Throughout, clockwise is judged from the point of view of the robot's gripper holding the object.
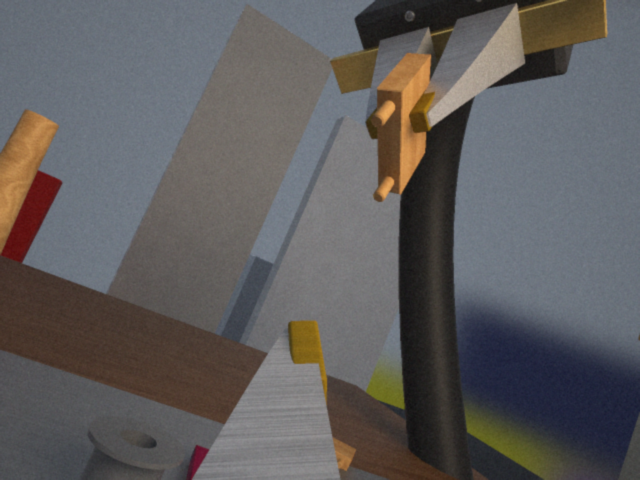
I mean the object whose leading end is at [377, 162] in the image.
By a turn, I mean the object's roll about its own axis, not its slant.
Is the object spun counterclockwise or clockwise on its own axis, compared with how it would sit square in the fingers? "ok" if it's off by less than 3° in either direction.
Counterclockwise
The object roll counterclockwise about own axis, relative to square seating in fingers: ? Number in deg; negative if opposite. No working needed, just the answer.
17
